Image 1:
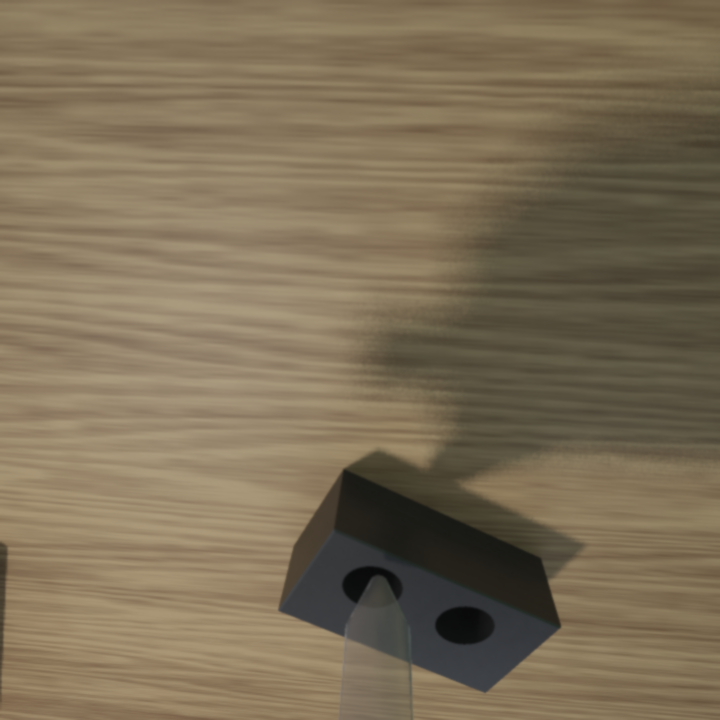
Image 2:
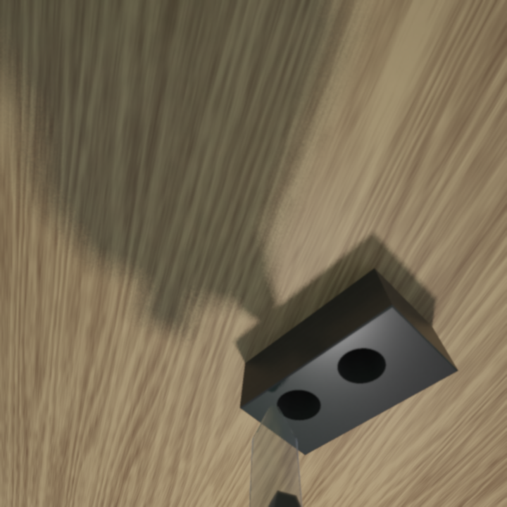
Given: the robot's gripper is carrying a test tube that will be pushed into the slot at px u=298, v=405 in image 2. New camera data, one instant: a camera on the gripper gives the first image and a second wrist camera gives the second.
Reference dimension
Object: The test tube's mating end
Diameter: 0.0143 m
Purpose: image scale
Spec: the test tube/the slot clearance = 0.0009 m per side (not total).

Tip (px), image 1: [378, 580]
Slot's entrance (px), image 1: [372, 587]
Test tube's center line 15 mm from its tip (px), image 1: [377, 639]
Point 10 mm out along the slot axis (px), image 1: [370, 622]
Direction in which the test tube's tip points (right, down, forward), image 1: [0.05, -0.48, 0.88]
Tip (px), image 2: [273, 408]
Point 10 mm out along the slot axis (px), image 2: [300, 429]
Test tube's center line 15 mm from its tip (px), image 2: [274, 449]
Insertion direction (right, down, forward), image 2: [0.07, -0.45, 0.89]
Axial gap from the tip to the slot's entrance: 6 mm
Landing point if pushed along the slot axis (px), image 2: [274, 395]
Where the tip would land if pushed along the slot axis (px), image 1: [379, 560]

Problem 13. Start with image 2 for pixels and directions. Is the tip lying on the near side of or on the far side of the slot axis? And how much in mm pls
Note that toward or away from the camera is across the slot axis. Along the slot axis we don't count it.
5 mm to the near side

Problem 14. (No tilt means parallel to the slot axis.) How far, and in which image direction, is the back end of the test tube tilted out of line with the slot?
1.8° to the right

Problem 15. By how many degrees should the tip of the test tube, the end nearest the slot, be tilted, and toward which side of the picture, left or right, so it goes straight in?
1.8° to the right

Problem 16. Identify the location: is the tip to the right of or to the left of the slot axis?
Left

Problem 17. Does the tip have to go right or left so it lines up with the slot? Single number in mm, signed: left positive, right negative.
-9
